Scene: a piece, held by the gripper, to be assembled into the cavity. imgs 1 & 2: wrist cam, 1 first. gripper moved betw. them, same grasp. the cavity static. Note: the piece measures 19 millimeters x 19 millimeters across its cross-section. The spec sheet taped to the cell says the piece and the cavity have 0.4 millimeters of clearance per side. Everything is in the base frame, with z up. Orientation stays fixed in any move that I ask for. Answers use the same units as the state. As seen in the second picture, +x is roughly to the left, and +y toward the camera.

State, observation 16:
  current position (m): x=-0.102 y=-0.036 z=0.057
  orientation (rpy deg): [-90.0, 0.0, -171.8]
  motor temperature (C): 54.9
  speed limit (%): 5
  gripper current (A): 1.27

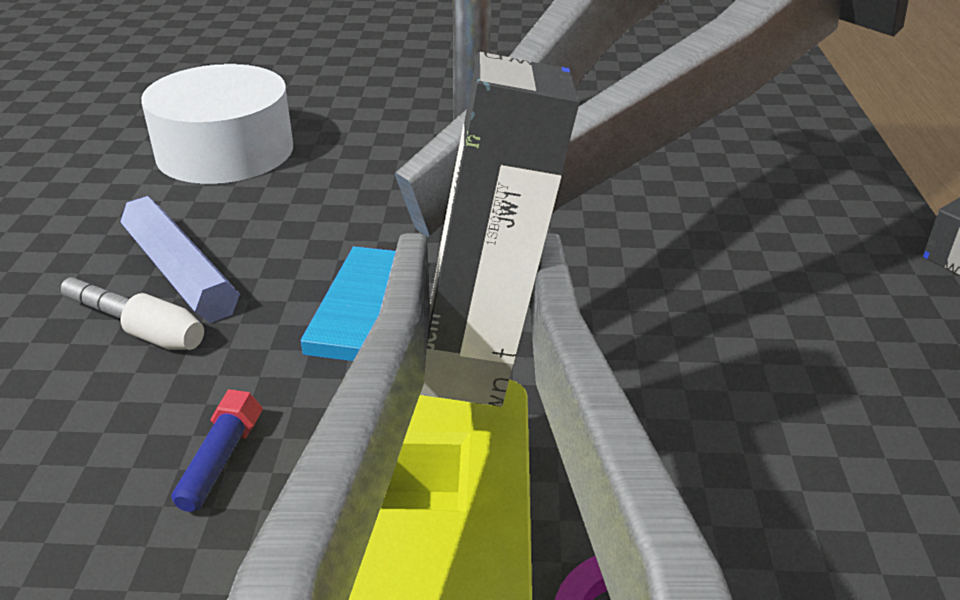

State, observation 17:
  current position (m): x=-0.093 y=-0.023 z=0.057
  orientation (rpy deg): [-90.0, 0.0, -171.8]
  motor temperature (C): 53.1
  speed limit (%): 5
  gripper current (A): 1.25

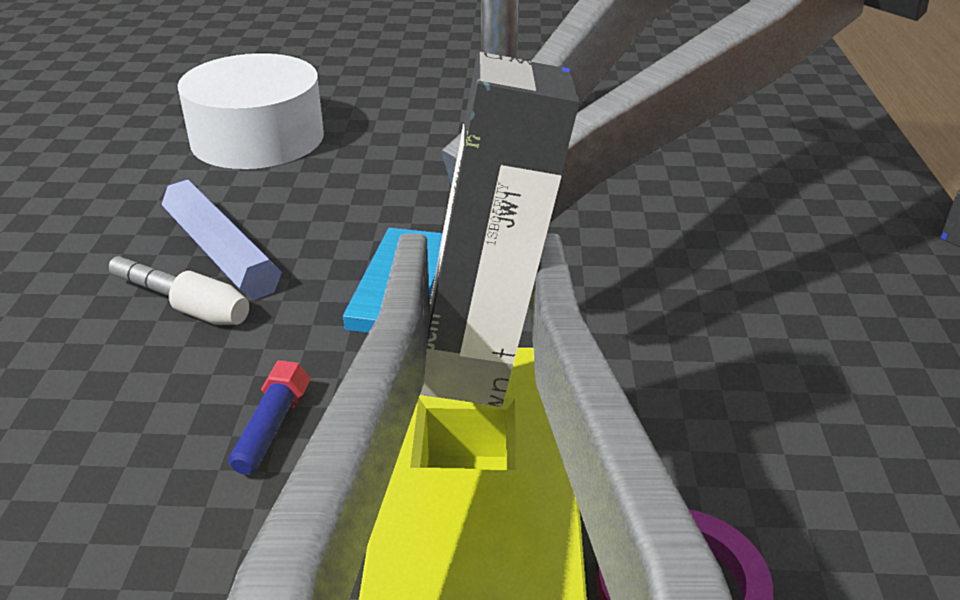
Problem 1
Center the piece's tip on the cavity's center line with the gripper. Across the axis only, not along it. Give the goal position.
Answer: x=-0.095 y=-0.018 z=0.057
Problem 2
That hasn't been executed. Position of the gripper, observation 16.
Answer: x=-0.102 y=-0.036 z=0.057
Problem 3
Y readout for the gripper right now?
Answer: -0.023 m
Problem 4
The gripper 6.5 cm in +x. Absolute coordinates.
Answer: x=-0.028 y=-0.023 z=0.057
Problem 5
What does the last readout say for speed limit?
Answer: 5%
